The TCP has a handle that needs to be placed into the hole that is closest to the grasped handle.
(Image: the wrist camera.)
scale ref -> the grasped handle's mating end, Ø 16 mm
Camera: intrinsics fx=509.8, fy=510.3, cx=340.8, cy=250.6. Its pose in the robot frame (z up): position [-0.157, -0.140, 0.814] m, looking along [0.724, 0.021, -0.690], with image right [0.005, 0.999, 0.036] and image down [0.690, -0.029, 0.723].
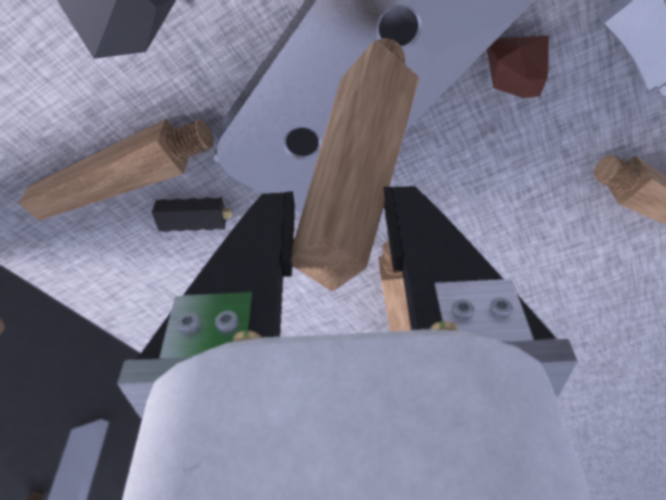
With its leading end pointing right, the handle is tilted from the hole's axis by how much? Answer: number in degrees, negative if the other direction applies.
+12
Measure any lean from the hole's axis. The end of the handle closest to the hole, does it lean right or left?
It leans right.
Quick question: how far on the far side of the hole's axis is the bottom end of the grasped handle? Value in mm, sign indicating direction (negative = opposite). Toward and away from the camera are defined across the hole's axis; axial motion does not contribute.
+1
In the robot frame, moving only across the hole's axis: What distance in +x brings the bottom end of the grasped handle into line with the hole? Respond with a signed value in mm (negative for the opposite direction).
-3
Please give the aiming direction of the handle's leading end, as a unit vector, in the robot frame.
[0.00, 0.22, -0.97]
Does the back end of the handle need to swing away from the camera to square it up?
Yes
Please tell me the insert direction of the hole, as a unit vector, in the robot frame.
[0.00, 0.00, -1.00]
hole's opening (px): (398, 28)
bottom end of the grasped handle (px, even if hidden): (385, 57)
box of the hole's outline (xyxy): [378, 8, 418, 48]
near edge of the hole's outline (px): (394, 9)
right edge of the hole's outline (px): (418, 22)
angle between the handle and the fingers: 13 degrees
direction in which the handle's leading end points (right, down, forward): [0.19, -0.71, 0.68]
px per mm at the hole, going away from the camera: 2.4
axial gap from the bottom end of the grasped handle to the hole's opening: 19 mm
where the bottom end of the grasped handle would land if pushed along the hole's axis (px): (381, 36)
